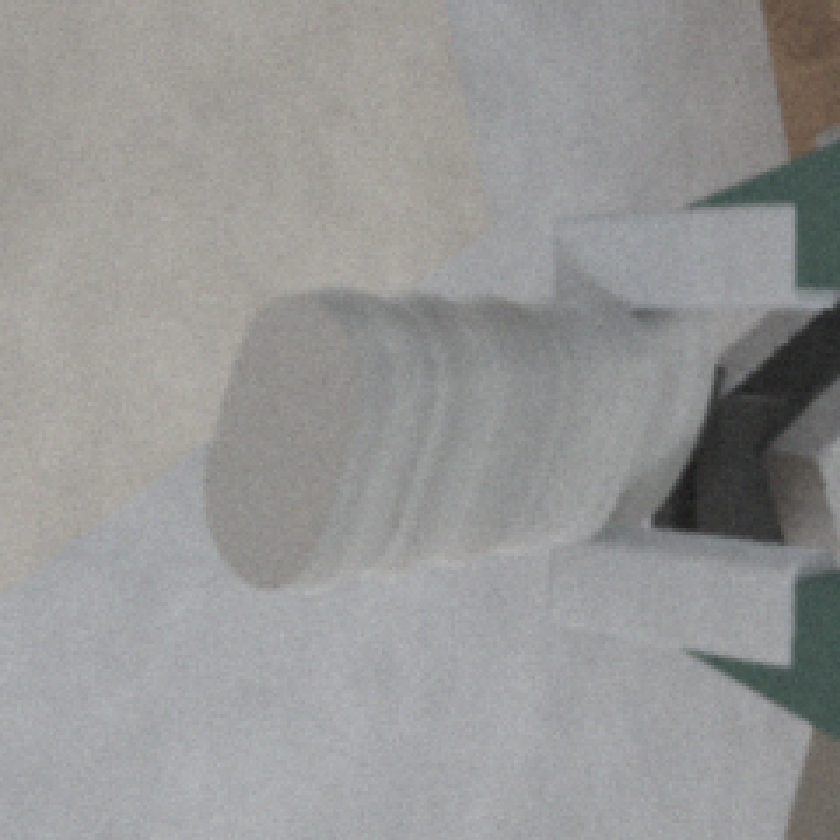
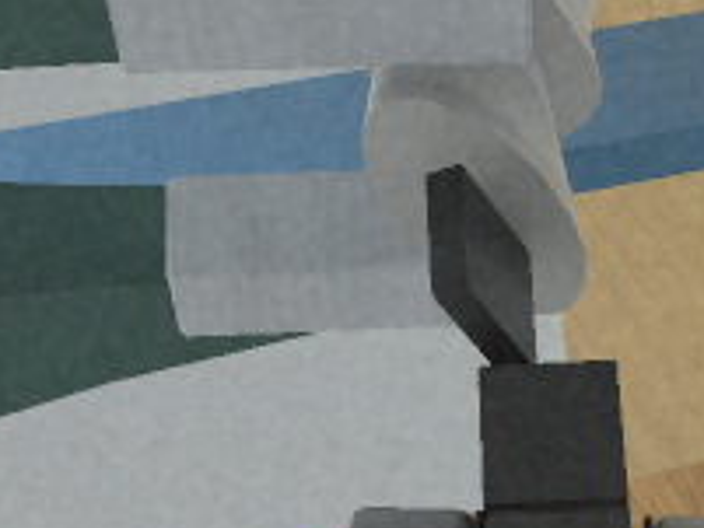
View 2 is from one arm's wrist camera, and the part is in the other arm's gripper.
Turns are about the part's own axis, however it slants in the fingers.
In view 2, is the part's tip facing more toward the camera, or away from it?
Toward
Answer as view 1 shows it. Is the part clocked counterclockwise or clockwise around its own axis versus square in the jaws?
Clockwise
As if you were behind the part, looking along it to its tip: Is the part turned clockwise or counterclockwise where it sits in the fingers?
Clockwise
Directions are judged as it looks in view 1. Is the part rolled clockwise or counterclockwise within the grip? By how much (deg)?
Clockwise, 23°
